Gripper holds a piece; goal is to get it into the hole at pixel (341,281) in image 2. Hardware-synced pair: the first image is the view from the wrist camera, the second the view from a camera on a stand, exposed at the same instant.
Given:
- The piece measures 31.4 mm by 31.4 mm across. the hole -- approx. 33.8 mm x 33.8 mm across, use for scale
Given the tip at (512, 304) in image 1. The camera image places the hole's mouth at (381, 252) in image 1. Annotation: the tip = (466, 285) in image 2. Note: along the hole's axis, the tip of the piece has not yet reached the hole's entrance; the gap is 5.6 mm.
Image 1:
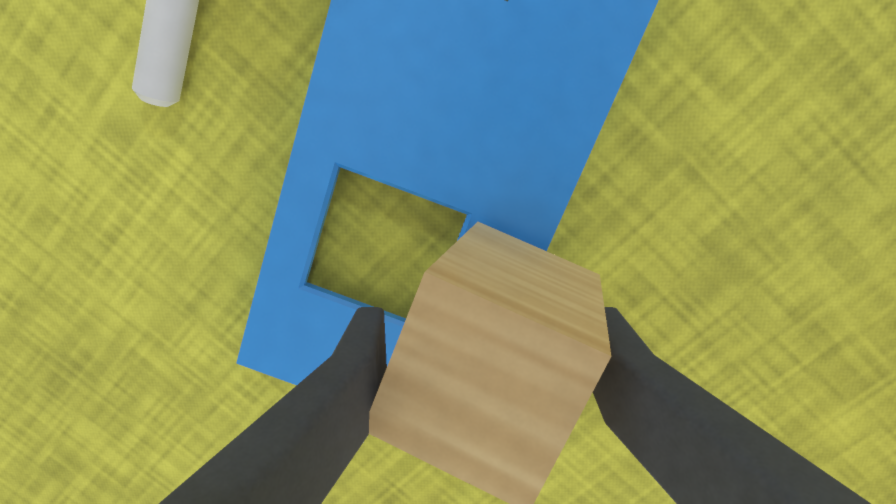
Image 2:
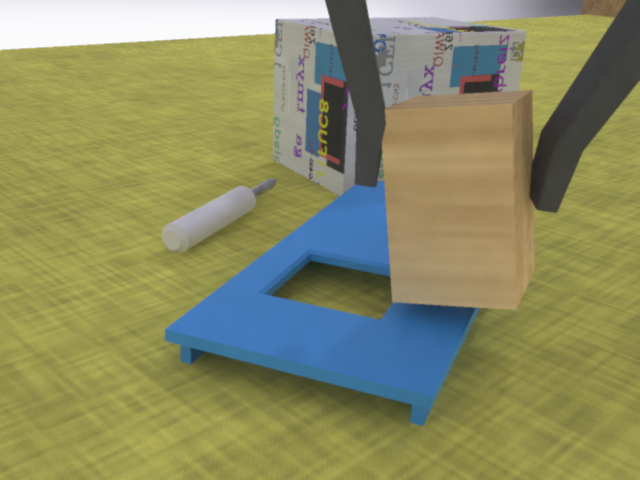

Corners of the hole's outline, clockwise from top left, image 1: (337, 167), (467, 215), (422, 330), (302, 286)
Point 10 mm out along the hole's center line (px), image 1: (373, 265)
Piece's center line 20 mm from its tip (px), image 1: (501, 332)
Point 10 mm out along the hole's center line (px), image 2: (343, 248)
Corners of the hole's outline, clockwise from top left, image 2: (262, 292), (310, 250), (415, 271), (379, 317)
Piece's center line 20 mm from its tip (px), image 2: (463, 213)
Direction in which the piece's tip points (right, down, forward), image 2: [0.09, 0.96, 0.26]
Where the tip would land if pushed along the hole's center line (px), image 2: (463, 304)
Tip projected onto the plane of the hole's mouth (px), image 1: (511, 295)
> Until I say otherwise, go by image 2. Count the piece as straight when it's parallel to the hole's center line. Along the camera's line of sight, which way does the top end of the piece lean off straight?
Away from the camera
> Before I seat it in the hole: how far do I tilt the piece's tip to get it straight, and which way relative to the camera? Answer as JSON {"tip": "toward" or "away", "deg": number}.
{"tip": "away", "deg": 5}
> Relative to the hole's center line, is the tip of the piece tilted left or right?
Right
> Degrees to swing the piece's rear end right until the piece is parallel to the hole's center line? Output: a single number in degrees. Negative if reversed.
8
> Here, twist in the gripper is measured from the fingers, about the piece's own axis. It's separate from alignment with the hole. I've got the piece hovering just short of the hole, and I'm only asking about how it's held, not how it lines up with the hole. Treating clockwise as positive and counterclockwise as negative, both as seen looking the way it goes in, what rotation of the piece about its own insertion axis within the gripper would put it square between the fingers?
-22°
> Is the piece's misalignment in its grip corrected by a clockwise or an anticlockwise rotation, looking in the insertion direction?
Anticlockwise
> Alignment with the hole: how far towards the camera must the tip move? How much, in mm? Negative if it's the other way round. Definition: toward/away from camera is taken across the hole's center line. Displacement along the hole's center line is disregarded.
-7
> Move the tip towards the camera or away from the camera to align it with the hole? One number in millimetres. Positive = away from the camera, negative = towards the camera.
7
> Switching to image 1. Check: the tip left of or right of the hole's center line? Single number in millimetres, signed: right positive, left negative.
35
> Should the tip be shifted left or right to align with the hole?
Left
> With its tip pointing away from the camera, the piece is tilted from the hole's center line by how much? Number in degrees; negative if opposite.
4
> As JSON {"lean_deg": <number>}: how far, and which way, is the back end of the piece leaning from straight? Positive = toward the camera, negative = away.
{"lean_deg": 4}
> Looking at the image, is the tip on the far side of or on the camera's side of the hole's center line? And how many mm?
2 mm to the far side
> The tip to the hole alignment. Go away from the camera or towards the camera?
Towards
